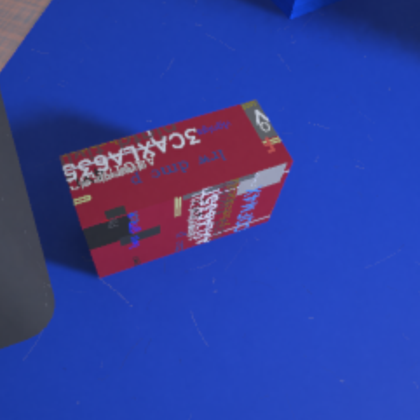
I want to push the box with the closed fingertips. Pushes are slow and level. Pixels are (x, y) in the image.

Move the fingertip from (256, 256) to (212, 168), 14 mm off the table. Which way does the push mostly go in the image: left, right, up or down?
up

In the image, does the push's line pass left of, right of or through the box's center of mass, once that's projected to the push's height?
Right of it

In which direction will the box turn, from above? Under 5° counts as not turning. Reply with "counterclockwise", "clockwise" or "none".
counterclockwise
